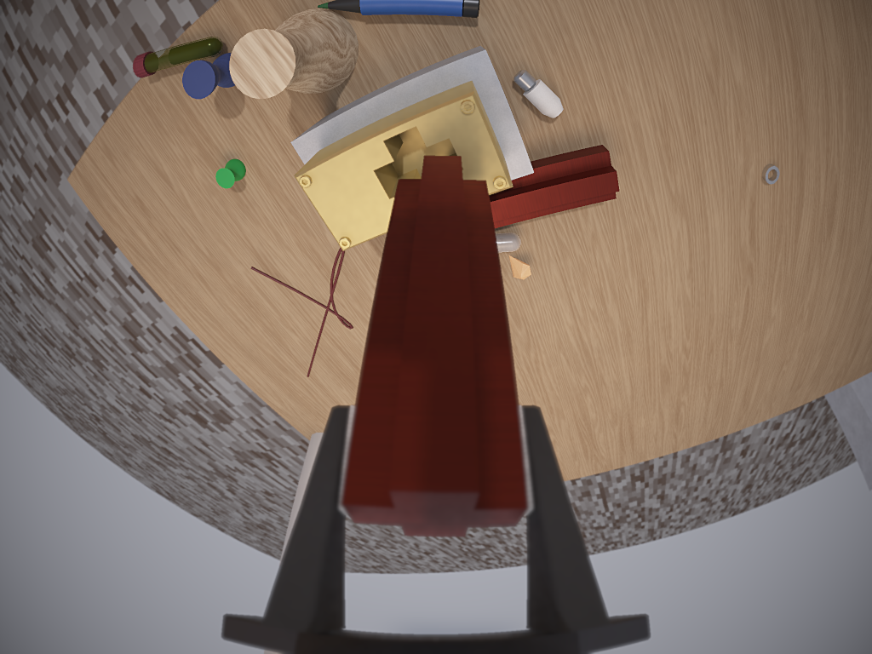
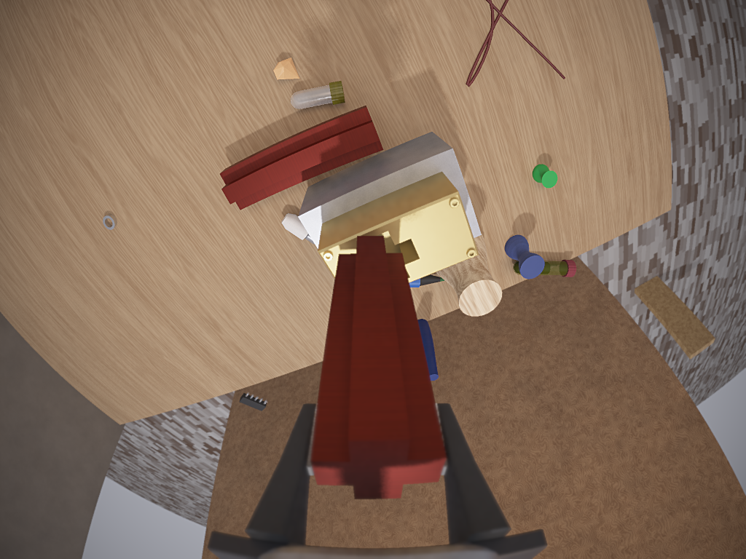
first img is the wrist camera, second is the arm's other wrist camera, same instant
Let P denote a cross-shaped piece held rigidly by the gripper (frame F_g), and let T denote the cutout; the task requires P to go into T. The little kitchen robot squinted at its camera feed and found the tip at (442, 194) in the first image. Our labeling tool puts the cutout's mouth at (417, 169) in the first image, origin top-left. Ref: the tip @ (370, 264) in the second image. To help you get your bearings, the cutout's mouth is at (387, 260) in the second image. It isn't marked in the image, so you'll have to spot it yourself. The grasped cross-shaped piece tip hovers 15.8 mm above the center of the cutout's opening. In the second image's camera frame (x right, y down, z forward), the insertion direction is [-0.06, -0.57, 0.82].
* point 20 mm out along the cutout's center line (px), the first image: (413, 184)
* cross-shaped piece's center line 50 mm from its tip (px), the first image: (440, 260)
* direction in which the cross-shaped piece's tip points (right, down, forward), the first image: [0.02, -0.74, 0.67]
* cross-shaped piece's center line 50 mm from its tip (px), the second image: (372, 309)
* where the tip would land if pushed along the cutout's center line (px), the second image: (369, 252)
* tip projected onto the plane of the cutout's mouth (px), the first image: (443, 182)
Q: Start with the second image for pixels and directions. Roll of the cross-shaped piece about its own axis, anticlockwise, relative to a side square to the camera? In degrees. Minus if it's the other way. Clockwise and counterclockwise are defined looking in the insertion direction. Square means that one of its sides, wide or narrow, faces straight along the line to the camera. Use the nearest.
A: -2
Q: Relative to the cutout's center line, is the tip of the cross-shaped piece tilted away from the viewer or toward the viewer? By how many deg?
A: away, 6°
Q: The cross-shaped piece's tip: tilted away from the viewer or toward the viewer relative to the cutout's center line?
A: away
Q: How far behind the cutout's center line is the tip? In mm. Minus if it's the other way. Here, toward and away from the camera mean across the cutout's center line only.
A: -8.3
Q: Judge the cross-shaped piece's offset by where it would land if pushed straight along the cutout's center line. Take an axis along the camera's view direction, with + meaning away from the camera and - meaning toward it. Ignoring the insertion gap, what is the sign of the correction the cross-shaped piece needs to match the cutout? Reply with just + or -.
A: +
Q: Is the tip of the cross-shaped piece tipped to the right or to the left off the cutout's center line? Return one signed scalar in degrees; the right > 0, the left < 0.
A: 1
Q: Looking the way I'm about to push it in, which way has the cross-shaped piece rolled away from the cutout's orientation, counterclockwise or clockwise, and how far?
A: Clockwise, 25°.
